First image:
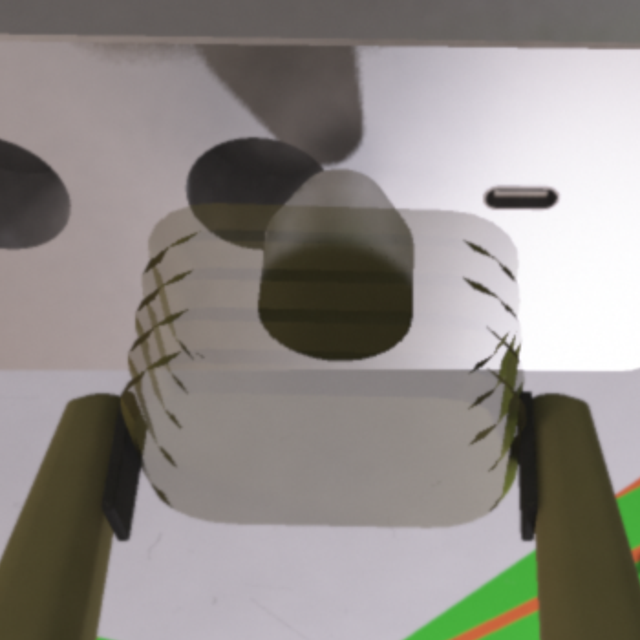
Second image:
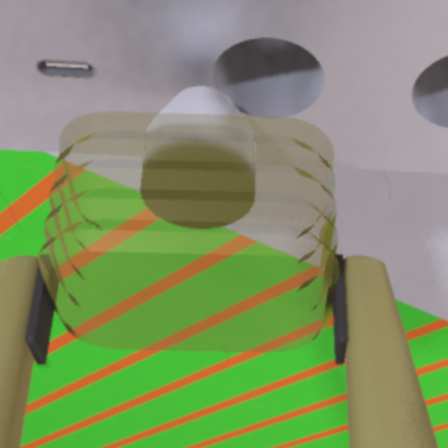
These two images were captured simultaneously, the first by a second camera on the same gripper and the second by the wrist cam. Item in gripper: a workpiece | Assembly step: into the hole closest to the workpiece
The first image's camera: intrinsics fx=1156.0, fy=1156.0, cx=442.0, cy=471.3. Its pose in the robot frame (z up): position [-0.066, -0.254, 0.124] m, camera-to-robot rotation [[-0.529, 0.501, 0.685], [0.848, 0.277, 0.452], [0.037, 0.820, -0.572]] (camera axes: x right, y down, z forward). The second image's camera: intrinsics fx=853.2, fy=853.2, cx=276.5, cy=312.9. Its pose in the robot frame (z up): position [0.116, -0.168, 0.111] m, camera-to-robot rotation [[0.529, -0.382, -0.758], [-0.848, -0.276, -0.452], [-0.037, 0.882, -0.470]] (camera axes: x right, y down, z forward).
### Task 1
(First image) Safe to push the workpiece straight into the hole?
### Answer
Not yet. Tilt the workpiece's rear end 4° towards the camera, pivoting on its tip. Shift the workpiece 10 mm left and 4 mm away from the camera. Then slide it straight in.
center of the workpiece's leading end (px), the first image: [342, 200]
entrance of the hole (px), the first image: [260, 196]
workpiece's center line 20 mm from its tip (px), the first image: [334, 332]
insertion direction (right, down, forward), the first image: [-0.04, -0.82, 0.57]
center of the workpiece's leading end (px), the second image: [203, 109]
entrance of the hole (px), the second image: [268, 80]
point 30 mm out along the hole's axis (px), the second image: [259, 237]
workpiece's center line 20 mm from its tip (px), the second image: [197, 207]
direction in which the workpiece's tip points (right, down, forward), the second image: [0.00, -0.85, 0.52]
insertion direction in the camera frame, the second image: [0.04, -0.88, 0.47]
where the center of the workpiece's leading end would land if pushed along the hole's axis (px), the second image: [205, 90]
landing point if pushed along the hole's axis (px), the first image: [343, 177]
